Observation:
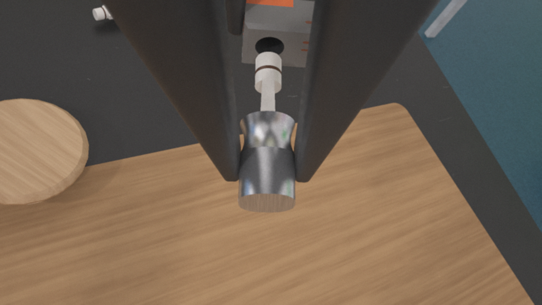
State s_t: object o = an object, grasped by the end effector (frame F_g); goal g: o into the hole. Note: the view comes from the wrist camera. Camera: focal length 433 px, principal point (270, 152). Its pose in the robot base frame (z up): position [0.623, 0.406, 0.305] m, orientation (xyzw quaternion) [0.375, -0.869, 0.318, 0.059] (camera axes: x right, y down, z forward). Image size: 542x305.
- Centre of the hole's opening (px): (269, 47)
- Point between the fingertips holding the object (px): (267, 164)
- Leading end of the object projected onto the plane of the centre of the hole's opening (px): (268, 44)
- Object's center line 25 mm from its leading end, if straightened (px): (268, 113)
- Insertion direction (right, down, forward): [0.00, -0.88, 0.47]
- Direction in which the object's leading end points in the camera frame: [0.01, -0.90, 0.43]

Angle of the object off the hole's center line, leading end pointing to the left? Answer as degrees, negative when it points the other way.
0

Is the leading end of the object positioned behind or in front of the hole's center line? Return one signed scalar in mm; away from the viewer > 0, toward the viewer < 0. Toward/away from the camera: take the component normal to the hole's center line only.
-2

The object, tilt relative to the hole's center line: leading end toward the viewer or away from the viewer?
Toward

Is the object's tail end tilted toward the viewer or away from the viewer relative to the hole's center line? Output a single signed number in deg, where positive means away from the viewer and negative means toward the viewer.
3
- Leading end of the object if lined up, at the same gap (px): (269, 62)
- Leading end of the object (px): (268, 59)
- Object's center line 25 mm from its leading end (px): (267, 114)

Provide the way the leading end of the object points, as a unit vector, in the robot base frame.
[0.68, -0.73, 0.12]
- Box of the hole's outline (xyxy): [255, 37, 283, 56]

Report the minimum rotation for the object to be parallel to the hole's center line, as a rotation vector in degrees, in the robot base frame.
[2, 2, -1]
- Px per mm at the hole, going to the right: 2.5

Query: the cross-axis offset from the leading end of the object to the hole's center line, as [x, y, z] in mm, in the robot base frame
[-0.7, -0.8, -1.5]
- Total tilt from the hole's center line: 3°
